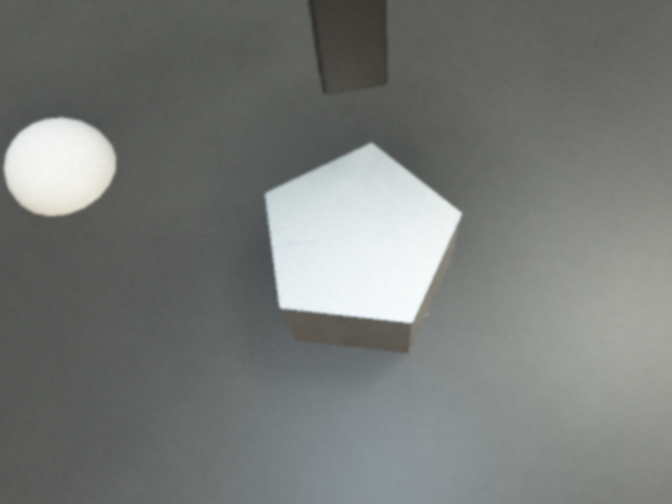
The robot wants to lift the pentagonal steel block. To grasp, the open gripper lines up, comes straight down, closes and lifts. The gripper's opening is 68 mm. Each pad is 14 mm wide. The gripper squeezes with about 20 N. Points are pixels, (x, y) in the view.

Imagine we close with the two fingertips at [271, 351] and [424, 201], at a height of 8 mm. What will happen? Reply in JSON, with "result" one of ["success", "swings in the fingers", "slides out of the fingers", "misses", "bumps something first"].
{"result": "success"}
